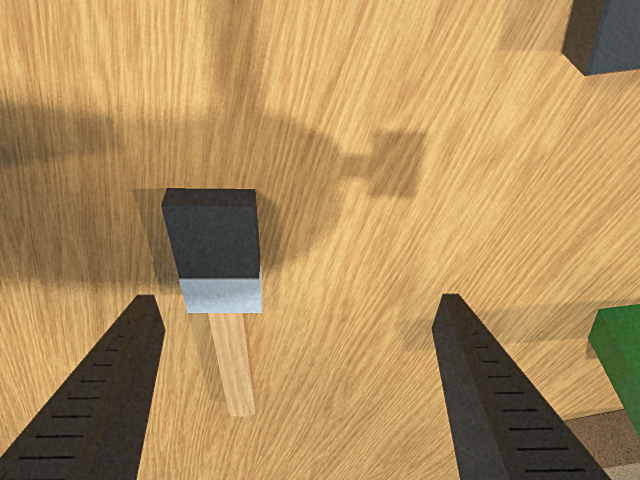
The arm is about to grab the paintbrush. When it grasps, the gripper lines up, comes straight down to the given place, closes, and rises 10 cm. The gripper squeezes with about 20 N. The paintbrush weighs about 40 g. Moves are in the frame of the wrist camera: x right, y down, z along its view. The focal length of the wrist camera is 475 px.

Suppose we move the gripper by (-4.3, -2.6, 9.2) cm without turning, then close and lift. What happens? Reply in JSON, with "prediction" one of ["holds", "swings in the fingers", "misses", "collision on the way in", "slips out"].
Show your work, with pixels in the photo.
Open fingertips: (133, 225) and (293, 225)
Their height above the table: 0.4 cm
Way in: clear.
The fingers overlap it by 0.8 cm from their tips.
Width at the pads: 3.7 cm
Once gripped, the pads press on it head-on.
Weight: about 40 g
Center of mass: (227, 310), 6.0 cm horizontally from the middle of where it's gripped
The pads can hold that.
Answer: {"prediction": "holds"}

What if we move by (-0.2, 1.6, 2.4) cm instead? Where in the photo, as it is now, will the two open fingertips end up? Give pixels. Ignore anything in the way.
(178, 353) and (410, 351)

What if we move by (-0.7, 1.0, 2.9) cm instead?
(168, 329) and (392, 327)

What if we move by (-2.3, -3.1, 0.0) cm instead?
(70, 192) and (349, 193)

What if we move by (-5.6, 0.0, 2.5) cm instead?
(6, 300) and (240, 299)

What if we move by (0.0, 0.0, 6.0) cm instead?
(212, 289) and (399, 288)

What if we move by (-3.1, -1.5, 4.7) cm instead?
(117, 250) and (319, 250)

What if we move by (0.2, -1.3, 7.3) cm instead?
(225, 253) and (399, 253)
